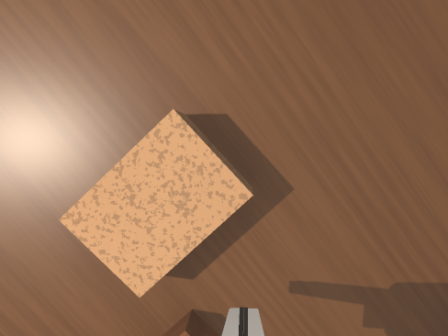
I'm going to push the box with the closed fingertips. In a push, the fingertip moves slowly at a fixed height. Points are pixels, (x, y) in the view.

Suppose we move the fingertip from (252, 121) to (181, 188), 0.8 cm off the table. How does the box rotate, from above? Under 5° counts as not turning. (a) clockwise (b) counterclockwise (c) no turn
c
